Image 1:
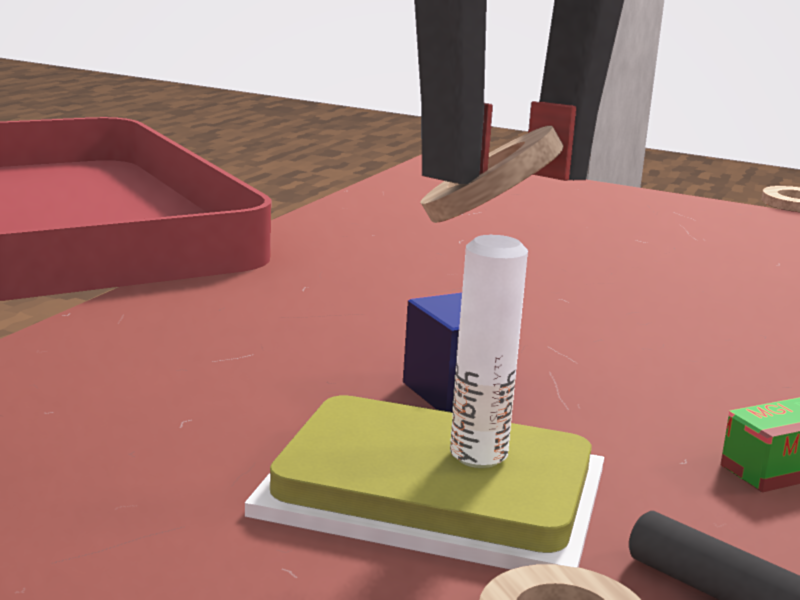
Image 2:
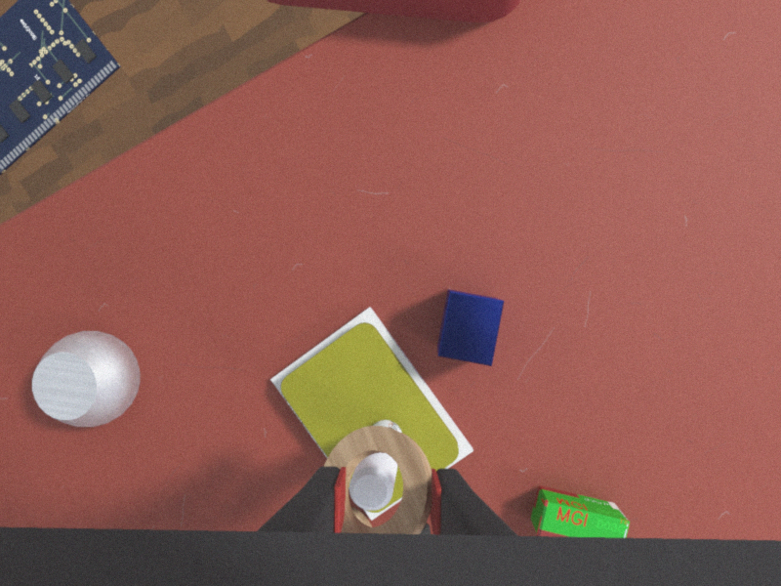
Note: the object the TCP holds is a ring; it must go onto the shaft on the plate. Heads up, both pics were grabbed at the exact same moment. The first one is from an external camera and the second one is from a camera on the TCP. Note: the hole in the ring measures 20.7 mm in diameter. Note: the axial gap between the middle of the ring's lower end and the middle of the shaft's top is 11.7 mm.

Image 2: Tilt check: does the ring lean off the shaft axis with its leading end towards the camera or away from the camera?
away

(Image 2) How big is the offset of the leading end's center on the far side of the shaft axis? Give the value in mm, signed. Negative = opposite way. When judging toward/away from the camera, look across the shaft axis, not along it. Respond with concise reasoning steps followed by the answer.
Image 2: leading end at [378, 489], shaft at [370, 491]
Image 1: leading end at [496, 184], shaft at [497, 241]
Let g be the gap along the axis, d the offset away from image 2's camera, and s the offset to the right in image 2
s ≈ 2.3 mm
In image 2 it looks -1.2 mm out along the axis: 0.42 g + 0.91 d - 0.01 s = -1.2
In image 1 it looks 13.2 mm out along the axis: 0.96 g - 0.24 d + 0.14 s = 13.2
Solving: g = 11.7 mm, d = -6.7 mm
=> -6.7

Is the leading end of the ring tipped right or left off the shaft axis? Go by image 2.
right
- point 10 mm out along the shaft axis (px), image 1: [501, 199]
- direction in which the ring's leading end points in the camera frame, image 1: [0.51, 0.84, 0.18]
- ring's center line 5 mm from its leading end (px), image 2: [370, 487]
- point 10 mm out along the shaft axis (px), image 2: [366, 505]
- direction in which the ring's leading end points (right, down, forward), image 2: [0.43, 0.40, 0.81]
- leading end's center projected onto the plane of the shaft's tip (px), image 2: [382, 473]
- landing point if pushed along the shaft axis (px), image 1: [492, 232]

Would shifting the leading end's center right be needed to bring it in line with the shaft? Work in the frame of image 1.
yes
